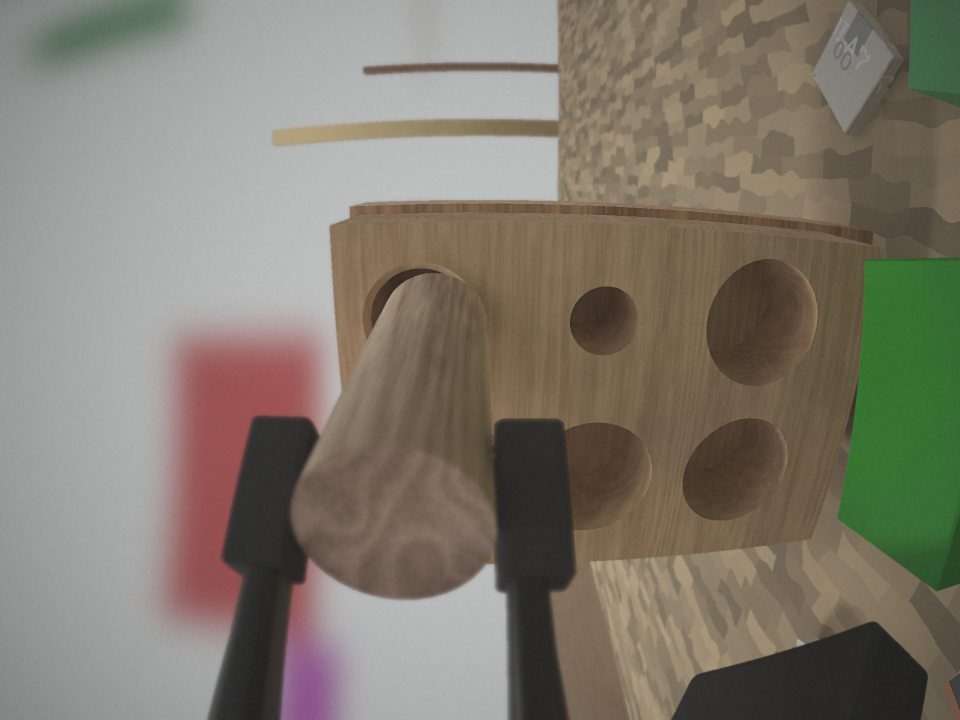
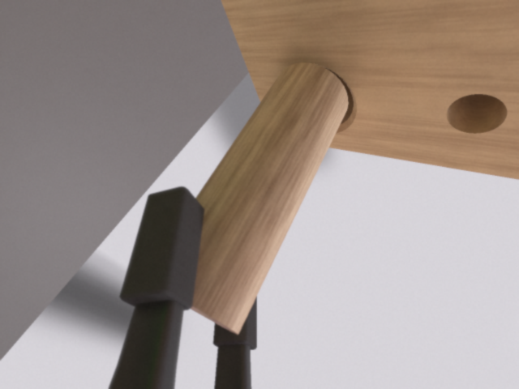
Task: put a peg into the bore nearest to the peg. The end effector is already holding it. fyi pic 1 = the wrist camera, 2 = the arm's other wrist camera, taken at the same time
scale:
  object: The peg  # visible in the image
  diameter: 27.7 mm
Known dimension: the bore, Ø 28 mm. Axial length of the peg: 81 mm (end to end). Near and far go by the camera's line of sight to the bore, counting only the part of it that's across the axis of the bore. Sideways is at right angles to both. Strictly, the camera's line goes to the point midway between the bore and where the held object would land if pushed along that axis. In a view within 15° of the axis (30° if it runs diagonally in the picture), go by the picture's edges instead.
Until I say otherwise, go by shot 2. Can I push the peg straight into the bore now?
Not yet. Swing the peg's tail end 3° to the left and 3° away from the viewer, pivoting on its tip. Shift the peg 2.4 mm to the right and 3.2 mm away from the viewer. Then slide it straight in.
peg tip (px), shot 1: [434, 323]
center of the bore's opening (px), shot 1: [420, 320]
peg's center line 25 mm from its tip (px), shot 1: [426, 362]
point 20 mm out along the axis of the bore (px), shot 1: [411, 343]
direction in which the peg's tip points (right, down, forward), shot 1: [0.00, -0.40, 0.92]
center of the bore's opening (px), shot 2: [314, 102]
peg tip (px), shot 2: [310, 97]
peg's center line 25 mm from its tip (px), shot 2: [281, 147]
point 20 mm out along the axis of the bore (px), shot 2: [290, 139]
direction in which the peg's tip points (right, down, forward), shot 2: [0.45, -0.79, 0.42]
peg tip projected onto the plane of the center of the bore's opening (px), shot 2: [313, 93]
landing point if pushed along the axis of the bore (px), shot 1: [435, 321]
